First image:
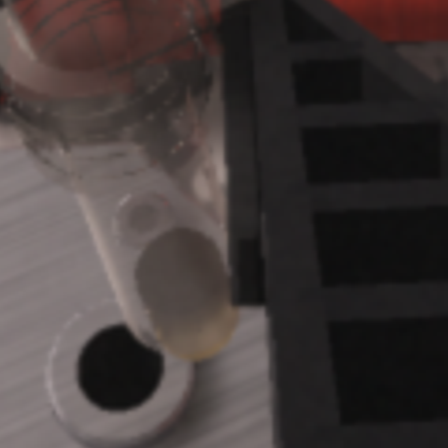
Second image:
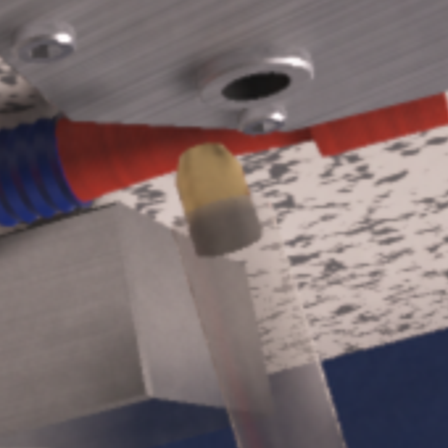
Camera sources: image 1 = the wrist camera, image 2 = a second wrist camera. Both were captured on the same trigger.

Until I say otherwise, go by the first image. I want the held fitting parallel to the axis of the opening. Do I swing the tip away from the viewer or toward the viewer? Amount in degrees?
toward, 0.6°
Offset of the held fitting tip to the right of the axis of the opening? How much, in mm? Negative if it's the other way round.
7.0
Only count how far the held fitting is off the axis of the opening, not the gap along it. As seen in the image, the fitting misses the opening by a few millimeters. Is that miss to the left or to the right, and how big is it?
To the right, 7.0 mm
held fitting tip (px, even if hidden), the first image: (200, 329)
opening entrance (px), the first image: (120, 367)
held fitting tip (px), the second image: (201, 153)
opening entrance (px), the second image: (256, 86)
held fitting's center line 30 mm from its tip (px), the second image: (287, 429)
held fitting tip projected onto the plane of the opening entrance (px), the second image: (191, 103)
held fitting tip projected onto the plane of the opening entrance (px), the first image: (204, 361)
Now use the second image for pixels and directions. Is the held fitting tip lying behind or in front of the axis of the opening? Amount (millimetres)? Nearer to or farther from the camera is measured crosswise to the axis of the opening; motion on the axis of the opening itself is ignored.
behind, 1.3 mm
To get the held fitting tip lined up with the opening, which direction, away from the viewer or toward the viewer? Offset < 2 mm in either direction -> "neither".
neither
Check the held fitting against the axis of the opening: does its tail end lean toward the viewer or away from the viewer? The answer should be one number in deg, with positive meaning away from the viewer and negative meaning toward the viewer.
-2.4
